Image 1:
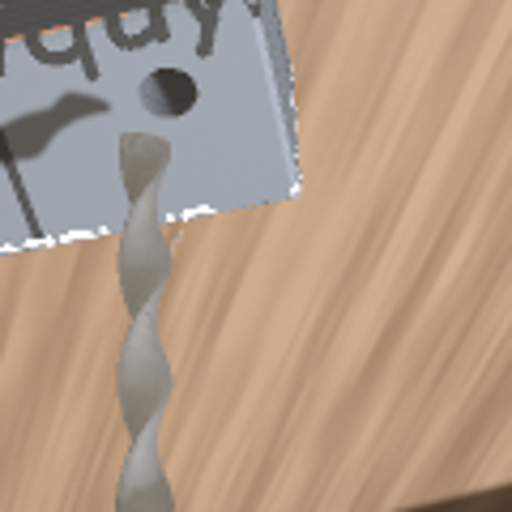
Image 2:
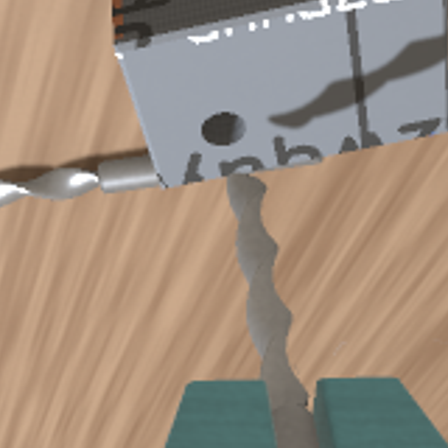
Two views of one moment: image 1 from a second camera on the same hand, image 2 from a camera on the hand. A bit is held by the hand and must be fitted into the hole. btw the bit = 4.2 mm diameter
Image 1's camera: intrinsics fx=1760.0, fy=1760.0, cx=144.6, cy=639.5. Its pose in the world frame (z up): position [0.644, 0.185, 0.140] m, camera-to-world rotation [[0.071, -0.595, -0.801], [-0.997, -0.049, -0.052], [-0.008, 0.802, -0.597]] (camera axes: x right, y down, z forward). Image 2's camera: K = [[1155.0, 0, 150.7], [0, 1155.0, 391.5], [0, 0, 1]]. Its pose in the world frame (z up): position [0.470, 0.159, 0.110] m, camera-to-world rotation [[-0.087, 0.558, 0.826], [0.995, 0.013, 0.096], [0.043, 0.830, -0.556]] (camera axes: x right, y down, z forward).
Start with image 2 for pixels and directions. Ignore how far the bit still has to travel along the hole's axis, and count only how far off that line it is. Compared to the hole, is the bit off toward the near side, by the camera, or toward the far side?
Toward the far side, 1 mm.
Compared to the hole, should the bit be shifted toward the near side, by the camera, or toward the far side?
Toward the near side, 1 mm.
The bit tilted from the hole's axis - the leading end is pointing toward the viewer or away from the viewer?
away
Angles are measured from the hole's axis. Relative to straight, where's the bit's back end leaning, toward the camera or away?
It's leaning toward the camera.
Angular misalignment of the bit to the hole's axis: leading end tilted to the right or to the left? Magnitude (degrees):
left, 2 degrees
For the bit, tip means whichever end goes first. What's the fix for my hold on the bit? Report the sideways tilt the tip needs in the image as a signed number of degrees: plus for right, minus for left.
2°
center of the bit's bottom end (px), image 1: [145, 141]
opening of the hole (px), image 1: [167, 93]
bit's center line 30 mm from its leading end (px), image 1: [145, 475]
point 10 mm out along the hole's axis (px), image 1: [167, 172]
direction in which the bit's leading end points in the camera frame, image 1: [0.00, -0.92, 0.40]
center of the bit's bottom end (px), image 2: [245, 181]
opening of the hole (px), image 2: [223, 129]
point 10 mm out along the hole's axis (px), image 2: [231, 197]
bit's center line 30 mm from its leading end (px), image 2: [279, 374]
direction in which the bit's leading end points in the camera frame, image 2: [-0.04, -0.68, 0.73]
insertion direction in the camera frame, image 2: [-0.04, -0.83, 0.56]
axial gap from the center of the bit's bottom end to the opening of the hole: 7 mm
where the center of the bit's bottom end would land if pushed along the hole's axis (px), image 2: [239, 133]
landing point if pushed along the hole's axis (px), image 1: [145, 86]
